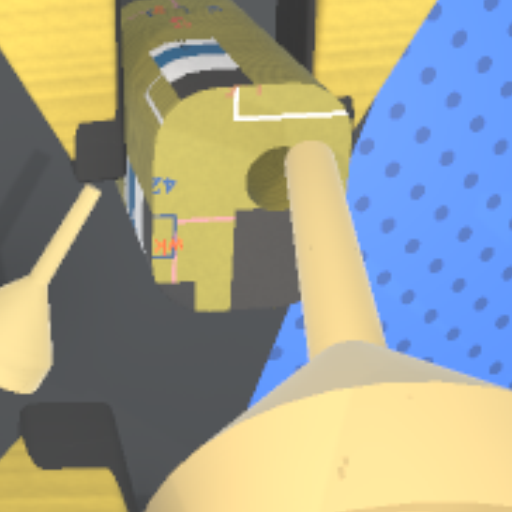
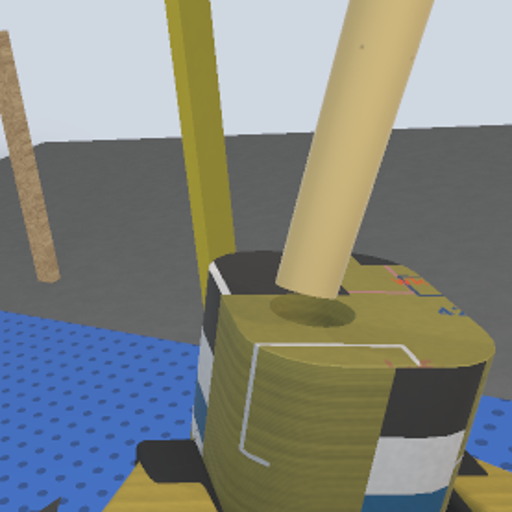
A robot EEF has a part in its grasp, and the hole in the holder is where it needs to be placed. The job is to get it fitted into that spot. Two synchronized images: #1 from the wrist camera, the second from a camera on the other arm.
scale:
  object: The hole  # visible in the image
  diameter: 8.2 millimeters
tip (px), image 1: [309, 161]
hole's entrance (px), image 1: [279, 179]
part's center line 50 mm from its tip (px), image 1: [374, 488]
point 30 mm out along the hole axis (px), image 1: [368, 296]
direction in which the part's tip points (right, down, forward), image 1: [0.11, -0.59, 0.80]
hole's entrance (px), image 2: [312, 309]
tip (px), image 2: [305, 290]
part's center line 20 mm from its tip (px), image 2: [372, 62]
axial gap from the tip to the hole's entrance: 3 mm
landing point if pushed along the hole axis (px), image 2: [299, 324]
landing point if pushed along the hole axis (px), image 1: [300, 151]

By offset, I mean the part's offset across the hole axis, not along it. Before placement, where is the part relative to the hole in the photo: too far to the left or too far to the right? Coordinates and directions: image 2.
It's too far to the left.

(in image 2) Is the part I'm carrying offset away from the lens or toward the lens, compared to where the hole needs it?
It's offset toward the lens.

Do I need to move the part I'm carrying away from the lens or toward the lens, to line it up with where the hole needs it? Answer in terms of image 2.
I need to move it away from the lens.

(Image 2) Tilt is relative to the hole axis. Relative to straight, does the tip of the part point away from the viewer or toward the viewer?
toward

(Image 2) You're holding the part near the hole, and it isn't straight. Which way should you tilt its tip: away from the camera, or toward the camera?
away
